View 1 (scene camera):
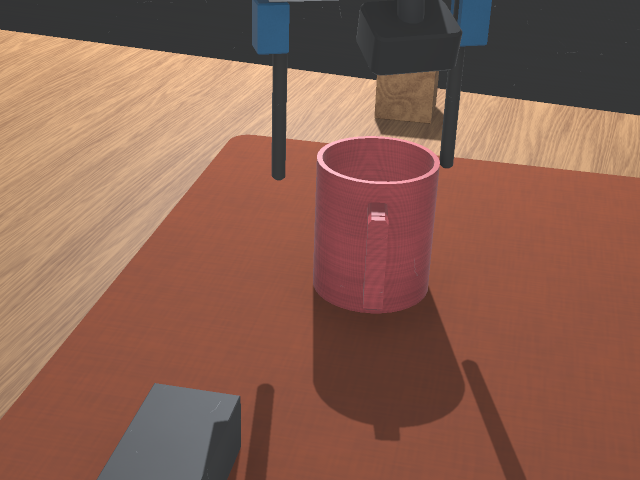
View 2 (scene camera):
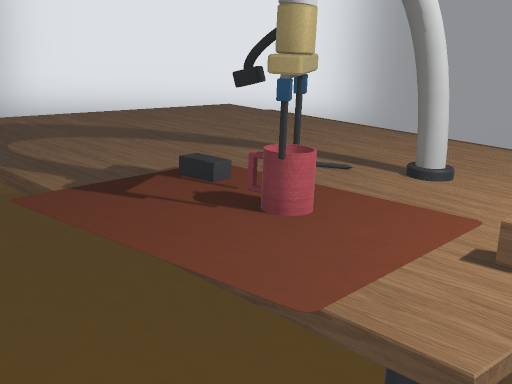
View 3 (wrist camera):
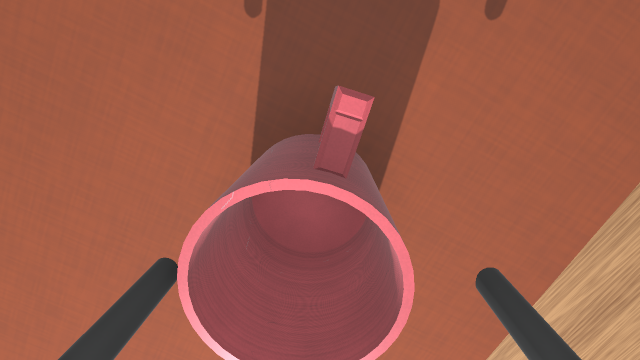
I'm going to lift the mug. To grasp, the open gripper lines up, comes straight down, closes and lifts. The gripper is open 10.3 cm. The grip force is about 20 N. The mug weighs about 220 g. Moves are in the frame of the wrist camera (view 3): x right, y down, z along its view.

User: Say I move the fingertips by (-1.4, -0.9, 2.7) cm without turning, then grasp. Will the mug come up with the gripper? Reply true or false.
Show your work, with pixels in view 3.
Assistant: Open fingertips: (177, 230) and (410, 236)
Their height above the table: 5.6 cm
Way in: clear.
The fingers overlap it by 3.6 cm from their tips.
Width at the pads: 7.7 cm
Once gripped, the pads press on it head-on.
Weight: about 220 g
Center of mass: (309, 213), 0.3 cm horizontally from the middle of where it's gripped
The pads can hold that.
Answer: true

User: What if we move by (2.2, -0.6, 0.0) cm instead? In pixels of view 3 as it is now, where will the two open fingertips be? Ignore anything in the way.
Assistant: (242, 250) and (536, 258)

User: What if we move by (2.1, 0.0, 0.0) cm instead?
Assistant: (240, 268) and (534, 277)
